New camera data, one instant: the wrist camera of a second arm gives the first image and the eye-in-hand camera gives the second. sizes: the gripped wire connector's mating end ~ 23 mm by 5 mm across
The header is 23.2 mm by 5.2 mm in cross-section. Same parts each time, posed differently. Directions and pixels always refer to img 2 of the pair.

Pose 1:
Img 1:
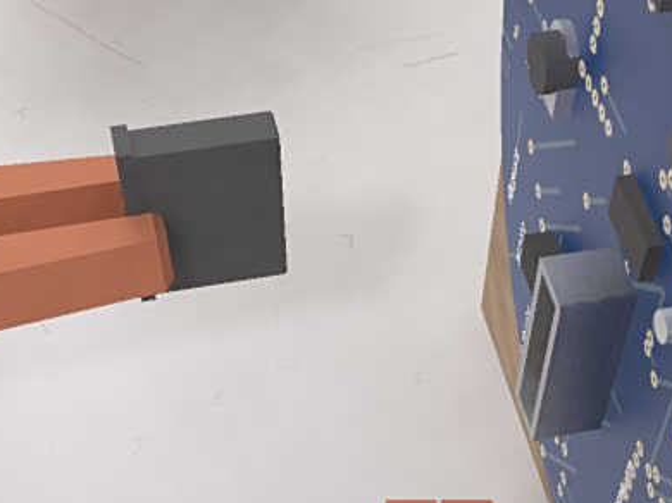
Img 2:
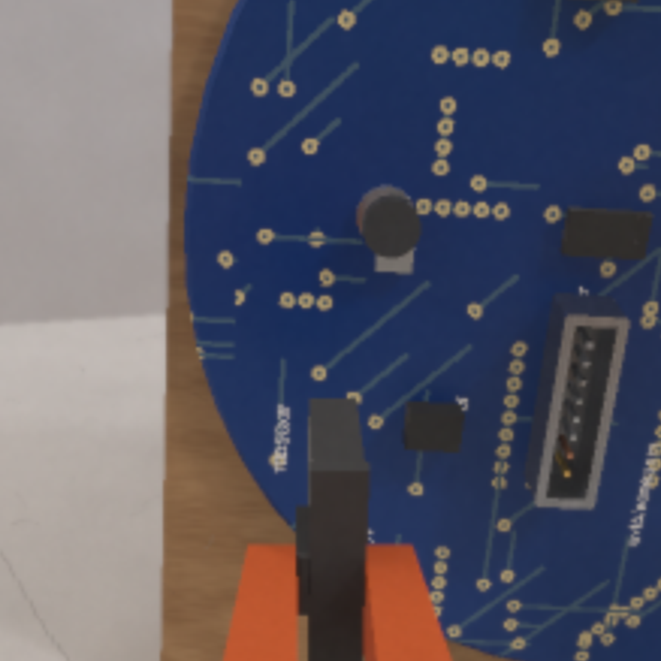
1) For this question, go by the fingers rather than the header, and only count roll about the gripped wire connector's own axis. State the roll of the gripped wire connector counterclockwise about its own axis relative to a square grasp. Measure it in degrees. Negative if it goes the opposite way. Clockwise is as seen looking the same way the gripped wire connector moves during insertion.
0

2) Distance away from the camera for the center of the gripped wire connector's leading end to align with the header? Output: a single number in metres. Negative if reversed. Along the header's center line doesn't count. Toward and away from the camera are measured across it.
+0.0108

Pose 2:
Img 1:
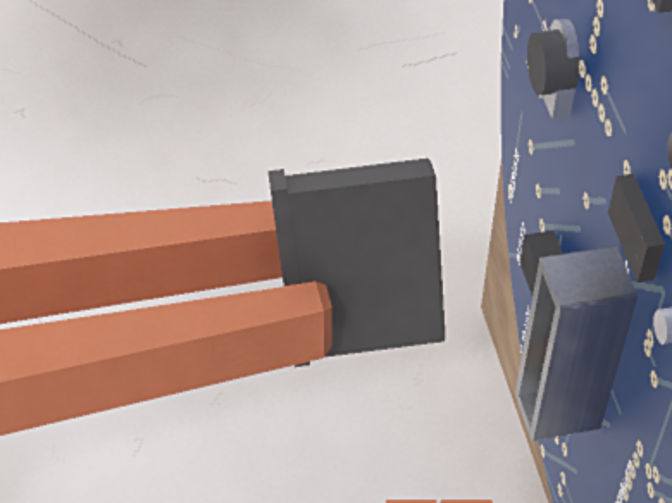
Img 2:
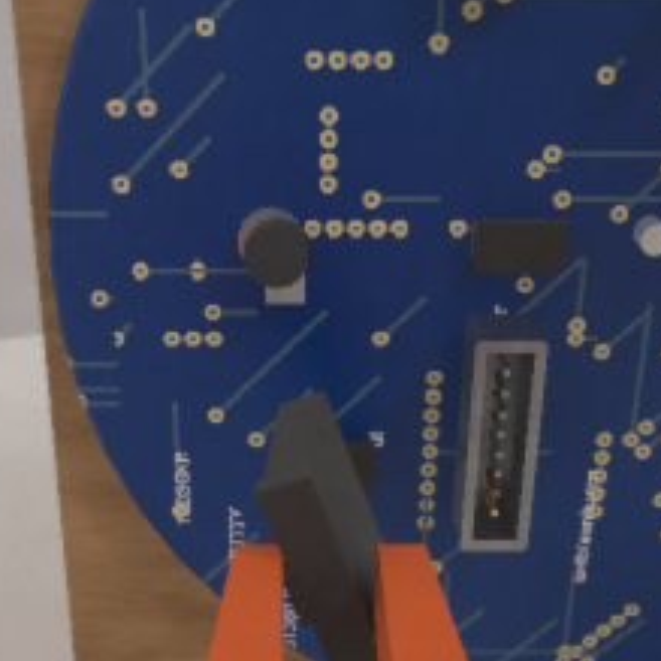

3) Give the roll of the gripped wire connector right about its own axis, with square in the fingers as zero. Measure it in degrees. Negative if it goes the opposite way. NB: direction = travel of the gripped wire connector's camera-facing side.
-21
